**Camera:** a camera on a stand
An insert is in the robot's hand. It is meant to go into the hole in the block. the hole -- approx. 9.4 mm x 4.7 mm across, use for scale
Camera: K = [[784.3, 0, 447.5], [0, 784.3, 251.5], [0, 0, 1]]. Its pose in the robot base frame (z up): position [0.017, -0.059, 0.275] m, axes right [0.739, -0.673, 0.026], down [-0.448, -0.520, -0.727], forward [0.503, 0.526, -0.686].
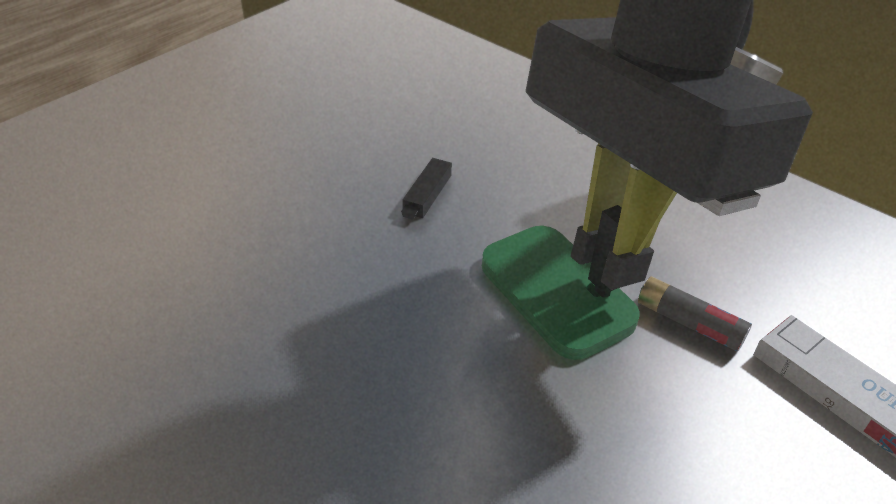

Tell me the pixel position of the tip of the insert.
[601, 292]
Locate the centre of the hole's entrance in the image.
[594, 290]
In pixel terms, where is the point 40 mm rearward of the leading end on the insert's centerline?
[616, 227]
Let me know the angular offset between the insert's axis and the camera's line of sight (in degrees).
47.5°
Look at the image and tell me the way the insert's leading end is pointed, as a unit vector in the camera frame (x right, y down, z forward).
[-0.04, 0.75, 0.66]
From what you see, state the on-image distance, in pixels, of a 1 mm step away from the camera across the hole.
1.5
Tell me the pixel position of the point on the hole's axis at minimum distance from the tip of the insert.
[594, 289]
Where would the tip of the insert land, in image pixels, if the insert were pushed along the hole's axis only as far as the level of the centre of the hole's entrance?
[601, 292]
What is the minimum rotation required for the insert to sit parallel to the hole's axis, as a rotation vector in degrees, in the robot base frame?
[1, -2, 0]
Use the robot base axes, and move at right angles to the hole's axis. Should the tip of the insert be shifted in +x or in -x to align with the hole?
-x
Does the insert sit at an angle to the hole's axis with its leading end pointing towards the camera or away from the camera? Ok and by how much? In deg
towards, 2.2°
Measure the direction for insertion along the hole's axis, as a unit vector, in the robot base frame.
[0.00, 0.00, -1.00]
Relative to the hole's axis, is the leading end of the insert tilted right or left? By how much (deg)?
right, 0.1°
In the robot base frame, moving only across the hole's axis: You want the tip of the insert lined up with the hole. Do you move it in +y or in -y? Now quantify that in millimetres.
+y, 3.4 mm
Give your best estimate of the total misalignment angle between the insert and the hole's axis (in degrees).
2.2°
